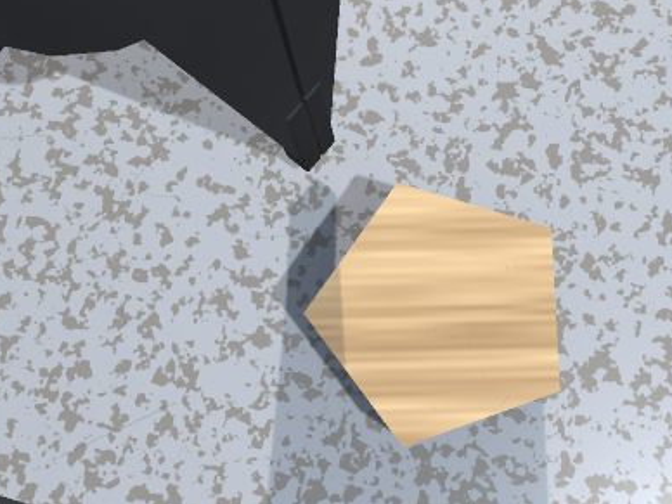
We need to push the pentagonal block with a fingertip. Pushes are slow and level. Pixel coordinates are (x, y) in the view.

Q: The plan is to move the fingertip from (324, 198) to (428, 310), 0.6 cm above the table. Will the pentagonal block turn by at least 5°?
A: No
